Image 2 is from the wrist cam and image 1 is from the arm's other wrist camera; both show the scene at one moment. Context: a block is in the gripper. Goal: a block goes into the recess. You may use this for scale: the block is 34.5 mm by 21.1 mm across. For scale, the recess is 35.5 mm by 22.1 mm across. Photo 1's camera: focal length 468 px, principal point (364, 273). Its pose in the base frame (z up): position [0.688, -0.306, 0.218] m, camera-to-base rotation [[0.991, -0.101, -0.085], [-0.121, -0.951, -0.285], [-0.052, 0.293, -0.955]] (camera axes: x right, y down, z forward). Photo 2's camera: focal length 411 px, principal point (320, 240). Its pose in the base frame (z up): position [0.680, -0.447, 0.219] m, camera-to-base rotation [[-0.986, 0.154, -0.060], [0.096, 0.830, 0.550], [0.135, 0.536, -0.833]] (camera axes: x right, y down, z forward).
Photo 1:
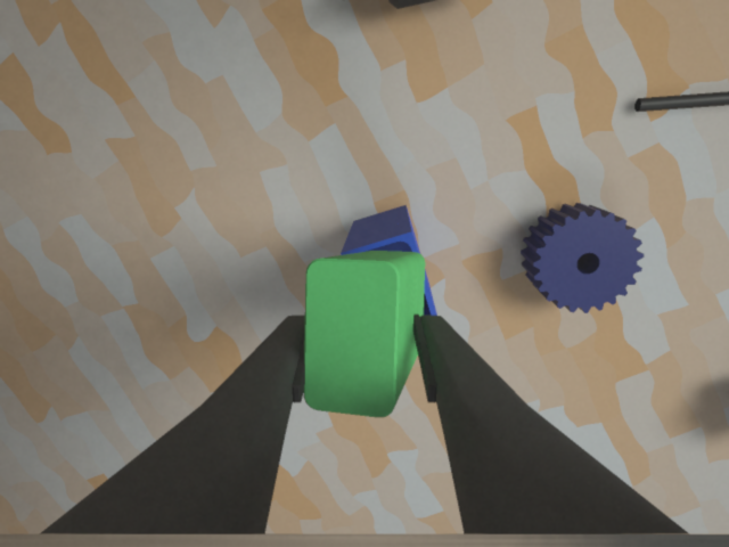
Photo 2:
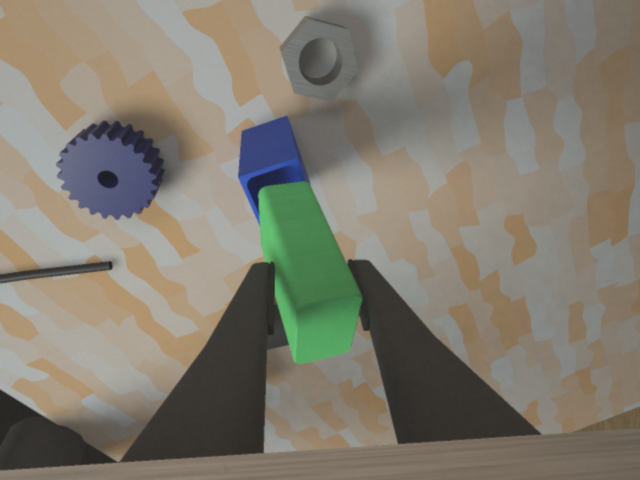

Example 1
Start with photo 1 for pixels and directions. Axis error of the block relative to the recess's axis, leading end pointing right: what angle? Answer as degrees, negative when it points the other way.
9.5

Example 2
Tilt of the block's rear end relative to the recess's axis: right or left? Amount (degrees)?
left, 9.5°

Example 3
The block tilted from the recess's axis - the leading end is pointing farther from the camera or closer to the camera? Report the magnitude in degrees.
farther, 12.7°

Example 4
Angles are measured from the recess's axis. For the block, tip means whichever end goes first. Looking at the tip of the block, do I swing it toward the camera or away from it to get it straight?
Toward

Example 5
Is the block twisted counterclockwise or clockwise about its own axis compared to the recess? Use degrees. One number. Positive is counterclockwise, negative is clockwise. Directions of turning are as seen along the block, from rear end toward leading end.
-17.9

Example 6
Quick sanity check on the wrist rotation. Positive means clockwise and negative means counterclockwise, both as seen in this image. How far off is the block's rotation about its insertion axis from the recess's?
17.9°

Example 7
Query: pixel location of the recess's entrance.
(392, 294)

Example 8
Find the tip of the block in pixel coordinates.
(392, 302)

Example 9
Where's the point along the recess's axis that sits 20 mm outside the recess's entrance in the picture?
(392, 315)

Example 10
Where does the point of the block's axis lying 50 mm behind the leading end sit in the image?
(357, 331)

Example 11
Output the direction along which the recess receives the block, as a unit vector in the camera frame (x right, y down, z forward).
[0.05, -0.29, 0.95]

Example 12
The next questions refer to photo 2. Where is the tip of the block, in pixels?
(284, 216)

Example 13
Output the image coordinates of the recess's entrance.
(283, 207)

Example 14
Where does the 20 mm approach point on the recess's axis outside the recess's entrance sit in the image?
(286, 231)

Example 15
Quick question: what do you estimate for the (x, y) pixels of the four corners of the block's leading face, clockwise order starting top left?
(259, 187), (309, 181), (305, 241), (261, 248)

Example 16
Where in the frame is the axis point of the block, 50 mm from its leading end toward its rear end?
(319, 312)

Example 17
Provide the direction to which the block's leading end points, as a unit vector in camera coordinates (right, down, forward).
[-0.29, -0.68, 0.67]

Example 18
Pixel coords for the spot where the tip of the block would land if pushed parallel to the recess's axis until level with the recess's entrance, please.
(283, 207)

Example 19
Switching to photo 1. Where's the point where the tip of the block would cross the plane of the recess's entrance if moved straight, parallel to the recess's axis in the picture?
(392, 294)
